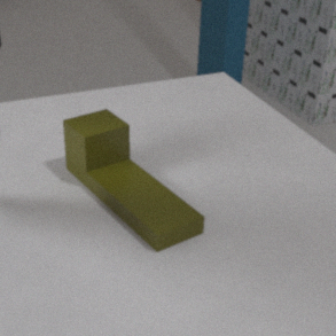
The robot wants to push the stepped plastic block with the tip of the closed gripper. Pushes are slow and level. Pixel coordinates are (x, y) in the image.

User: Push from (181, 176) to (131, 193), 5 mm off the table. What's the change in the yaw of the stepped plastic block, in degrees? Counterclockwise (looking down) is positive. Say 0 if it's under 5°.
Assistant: -31

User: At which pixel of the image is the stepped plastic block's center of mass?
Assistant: (117, 171)
